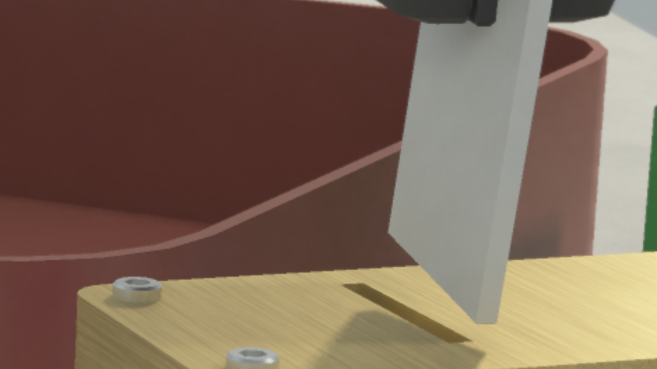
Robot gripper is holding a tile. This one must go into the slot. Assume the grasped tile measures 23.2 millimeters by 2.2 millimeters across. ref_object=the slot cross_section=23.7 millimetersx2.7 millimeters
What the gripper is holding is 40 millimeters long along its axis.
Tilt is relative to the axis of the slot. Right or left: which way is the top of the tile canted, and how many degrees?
Right, 5 degrees
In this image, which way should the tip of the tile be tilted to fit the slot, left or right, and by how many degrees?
Right, 5 degrees
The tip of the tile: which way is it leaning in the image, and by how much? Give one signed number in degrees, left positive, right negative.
5°
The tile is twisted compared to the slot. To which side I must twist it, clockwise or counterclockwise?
Counterclockwise
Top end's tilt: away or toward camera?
toward
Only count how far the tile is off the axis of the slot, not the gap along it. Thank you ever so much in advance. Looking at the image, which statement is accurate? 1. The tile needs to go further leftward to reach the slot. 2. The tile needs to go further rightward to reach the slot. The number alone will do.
1
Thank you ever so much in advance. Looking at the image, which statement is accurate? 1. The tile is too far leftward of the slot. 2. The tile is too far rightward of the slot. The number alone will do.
2
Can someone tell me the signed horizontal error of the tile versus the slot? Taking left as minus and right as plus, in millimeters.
+3 mm
